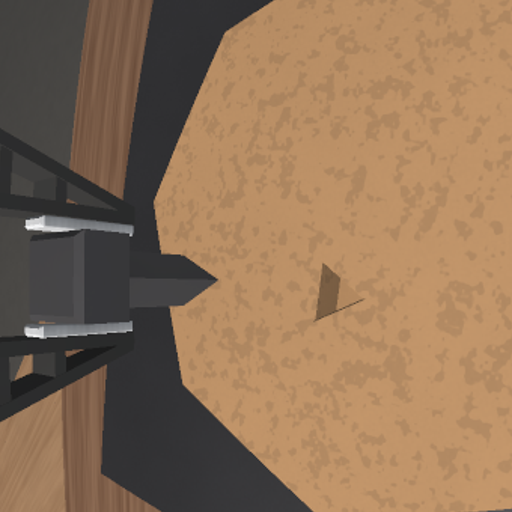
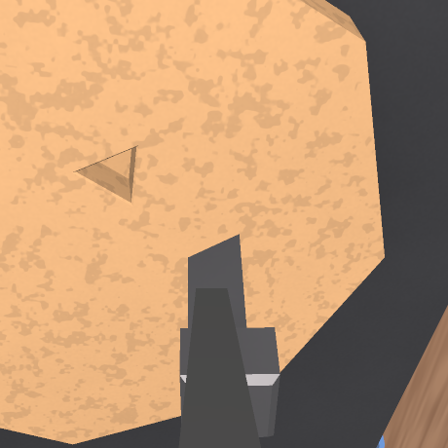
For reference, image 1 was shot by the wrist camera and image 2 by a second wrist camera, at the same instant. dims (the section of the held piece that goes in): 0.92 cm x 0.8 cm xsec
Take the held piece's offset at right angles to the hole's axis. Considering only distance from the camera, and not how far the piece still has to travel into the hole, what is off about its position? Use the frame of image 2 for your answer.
It is too far from the camera
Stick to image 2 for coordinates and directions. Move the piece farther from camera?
No
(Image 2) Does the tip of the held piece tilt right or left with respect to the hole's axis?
Right
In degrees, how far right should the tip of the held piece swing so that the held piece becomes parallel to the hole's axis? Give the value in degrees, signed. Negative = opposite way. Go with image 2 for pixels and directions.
-6.4
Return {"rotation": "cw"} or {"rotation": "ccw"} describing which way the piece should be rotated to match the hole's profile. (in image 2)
{"rotation": "cw"}
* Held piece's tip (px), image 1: (195, 280)
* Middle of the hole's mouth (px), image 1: (332, 293)
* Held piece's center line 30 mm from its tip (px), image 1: (60, 277)
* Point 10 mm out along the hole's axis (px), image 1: (303, 293)
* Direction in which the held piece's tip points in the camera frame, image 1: [0.54, 0.00, 0.84]
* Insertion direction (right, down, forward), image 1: [0.63, 0.01, 0.77]
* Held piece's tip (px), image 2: (221, 256)
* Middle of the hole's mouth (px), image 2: (114, 175)
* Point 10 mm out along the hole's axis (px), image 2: (117, 209)
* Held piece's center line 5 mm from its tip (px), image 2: (222, 276)
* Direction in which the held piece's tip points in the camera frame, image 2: [-0.05, -0.71, 0.70]
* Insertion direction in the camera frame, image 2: [-0.17, -0.71, 0.68]
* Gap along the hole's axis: 21.1 mm
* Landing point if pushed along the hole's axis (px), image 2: (204, 180)
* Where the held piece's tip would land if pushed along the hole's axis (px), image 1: (268, 282)
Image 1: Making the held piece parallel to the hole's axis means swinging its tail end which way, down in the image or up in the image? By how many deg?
Up, 0.4°
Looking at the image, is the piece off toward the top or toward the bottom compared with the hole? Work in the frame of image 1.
It's off toward the top of the image.
